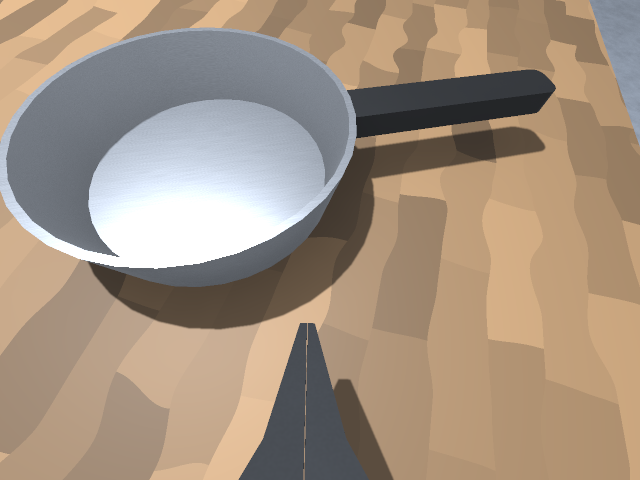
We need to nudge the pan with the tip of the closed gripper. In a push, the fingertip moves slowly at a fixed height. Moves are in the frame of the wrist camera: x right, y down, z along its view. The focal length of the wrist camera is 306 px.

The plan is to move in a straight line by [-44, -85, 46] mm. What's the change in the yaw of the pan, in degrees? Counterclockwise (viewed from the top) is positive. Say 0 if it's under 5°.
0

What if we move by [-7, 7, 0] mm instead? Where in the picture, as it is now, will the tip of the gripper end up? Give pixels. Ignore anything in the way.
[284, 367]

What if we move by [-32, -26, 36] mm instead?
[238, 258]
